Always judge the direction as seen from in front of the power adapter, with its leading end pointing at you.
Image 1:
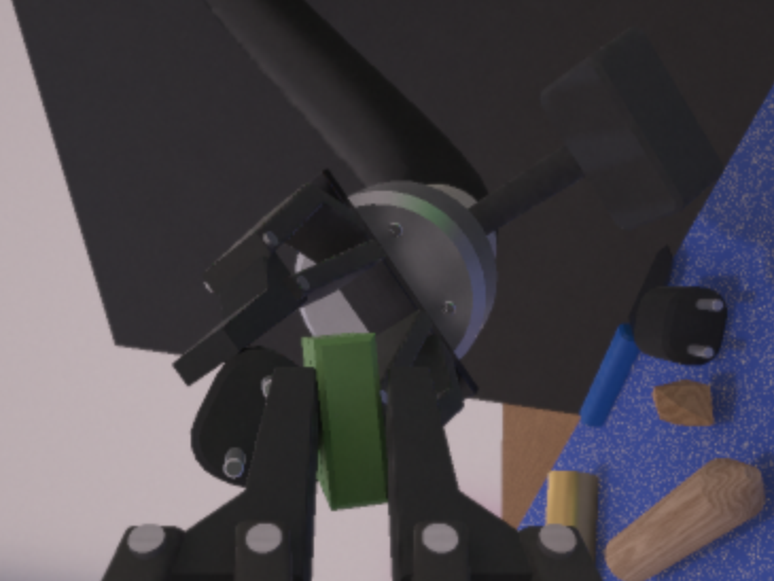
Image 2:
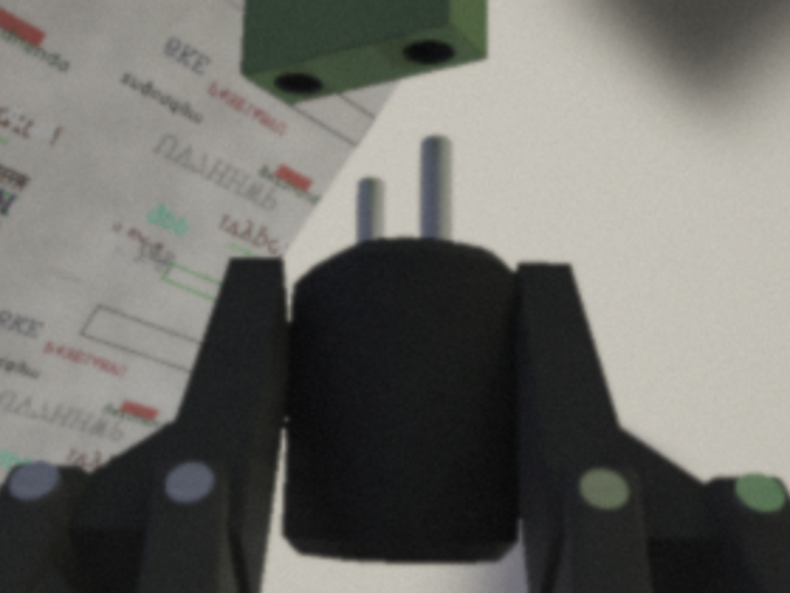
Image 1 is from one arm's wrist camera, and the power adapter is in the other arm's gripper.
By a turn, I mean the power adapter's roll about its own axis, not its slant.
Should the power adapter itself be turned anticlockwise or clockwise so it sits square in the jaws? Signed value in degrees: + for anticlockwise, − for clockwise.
-28.3
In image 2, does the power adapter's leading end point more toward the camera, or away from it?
Away
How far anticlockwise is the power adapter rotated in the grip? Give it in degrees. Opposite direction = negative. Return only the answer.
28.3
